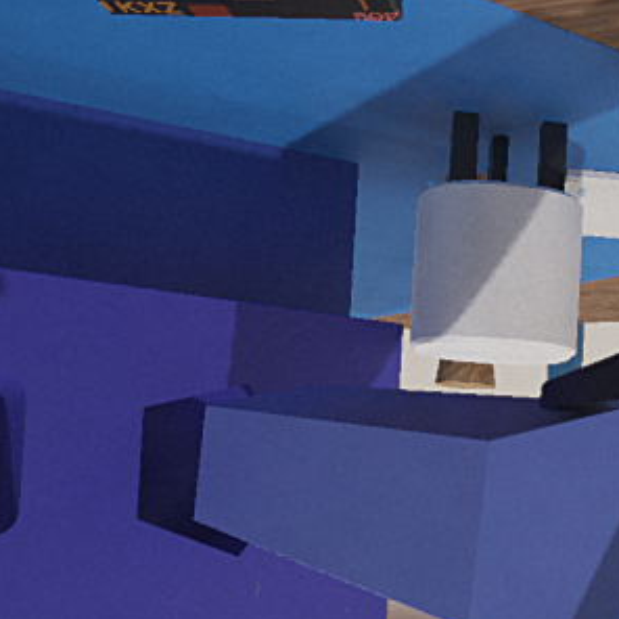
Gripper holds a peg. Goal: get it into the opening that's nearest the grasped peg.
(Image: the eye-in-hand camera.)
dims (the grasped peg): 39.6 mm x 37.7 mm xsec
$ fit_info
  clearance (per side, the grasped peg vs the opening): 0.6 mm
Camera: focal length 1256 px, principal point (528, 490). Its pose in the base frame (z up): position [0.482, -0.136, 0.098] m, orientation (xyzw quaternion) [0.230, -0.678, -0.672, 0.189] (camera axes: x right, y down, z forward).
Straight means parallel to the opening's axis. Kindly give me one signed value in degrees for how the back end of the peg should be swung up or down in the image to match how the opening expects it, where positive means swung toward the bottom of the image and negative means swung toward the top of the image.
-5°
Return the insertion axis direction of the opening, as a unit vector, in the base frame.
[-0.06, 1.00, 0.00]
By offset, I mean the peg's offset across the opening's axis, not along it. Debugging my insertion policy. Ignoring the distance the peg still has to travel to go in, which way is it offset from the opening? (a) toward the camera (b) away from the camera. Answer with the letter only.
b
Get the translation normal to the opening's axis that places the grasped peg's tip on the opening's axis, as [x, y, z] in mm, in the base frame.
[6.1, 0.4, -0.1]
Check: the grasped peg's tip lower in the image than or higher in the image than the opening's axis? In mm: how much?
0.7 mm lower
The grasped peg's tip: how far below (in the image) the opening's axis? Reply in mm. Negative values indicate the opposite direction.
0.7
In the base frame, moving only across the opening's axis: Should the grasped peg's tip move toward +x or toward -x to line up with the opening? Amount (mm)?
6.1 mm +x
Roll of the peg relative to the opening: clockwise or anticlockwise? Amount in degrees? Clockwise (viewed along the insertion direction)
1 deg clockwise
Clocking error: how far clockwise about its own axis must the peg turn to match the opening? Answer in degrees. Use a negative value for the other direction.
-1
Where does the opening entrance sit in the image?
(215, 468)
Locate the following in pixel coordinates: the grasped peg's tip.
(275, 469)
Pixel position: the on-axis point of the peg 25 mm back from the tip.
(317, 479)
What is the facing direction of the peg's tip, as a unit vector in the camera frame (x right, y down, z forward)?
[-0.51, -0.09, 0.85]
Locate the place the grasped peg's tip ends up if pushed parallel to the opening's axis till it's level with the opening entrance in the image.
(240, 470)
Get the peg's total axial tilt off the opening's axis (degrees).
5
